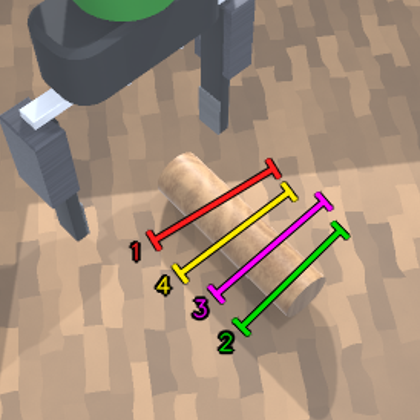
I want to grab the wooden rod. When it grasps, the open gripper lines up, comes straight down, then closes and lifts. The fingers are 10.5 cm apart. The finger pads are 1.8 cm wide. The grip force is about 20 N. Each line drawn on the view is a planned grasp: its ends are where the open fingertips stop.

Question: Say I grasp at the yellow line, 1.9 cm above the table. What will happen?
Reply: It's held firmly, and lifts cleanly.
